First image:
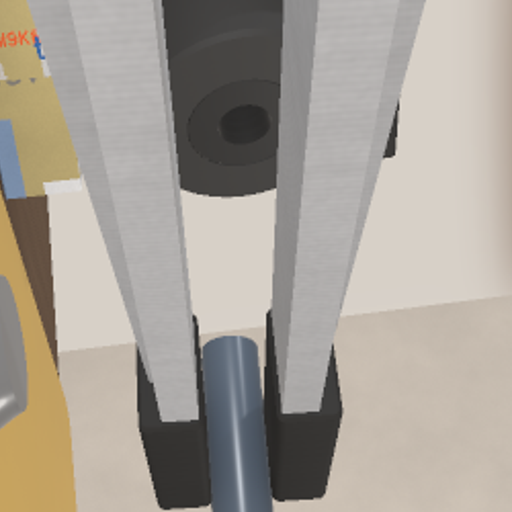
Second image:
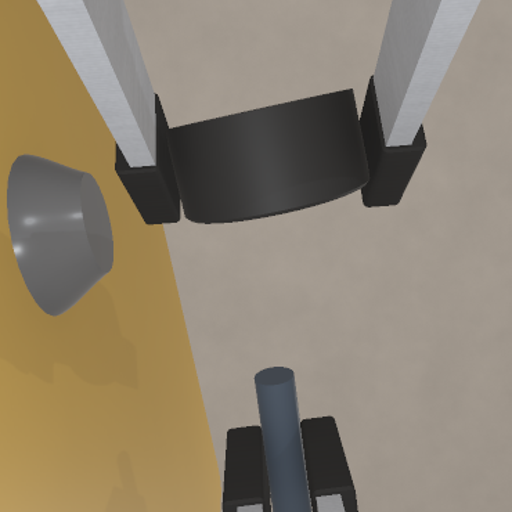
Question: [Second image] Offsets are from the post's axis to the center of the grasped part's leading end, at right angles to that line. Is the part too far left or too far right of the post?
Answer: right
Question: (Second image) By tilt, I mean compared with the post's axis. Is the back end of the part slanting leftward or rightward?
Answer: It slants leftward.
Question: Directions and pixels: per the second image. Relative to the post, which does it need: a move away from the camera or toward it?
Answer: away
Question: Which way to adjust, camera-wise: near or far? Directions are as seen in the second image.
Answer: Far.
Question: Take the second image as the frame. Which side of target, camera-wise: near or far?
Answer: Near.
